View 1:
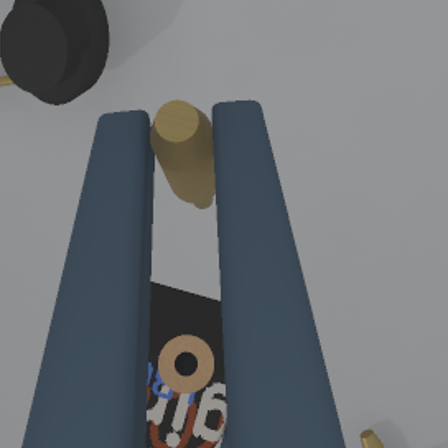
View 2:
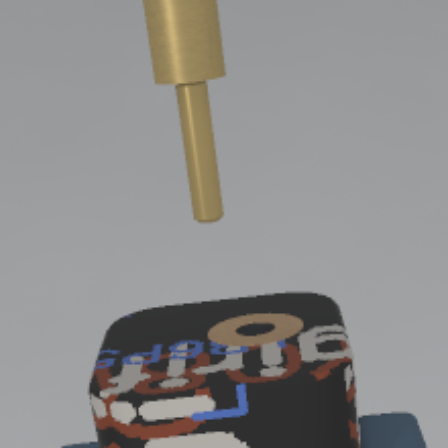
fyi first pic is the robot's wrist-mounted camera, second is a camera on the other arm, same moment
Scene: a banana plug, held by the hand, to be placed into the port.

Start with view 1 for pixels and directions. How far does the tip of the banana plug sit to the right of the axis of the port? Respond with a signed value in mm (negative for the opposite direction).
3.1
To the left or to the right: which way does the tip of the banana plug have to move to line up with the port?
Left
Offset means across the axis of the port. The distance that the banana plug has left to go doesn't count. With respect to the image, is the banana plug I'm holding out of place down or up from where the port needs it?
up
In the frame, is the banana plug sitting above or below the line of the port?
Above
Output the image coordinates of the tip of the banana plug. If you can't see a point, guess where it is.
(202, 199)
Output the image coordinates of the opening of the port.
(186, 364)
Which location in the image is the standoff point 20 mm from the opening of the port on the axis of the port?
(175, 361)
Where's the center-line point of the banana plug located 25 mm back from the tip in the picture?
(192, 167)
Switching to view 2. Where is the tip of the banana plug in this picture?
(209, 220)
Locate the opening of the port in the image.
(255, 329)
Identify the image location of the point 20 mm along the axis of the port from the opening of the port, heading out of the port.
(232, 142)
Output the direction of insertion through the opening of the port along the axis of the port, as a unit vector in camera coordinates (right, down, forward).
[0.10, 0.91, 0.39]
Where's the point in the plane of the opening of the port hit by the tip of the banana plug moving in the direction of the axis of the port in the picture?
(214, 262)
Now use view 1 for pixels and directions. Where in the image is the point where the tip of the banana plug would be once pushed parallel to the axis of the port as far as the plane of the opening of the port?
(204, 205)
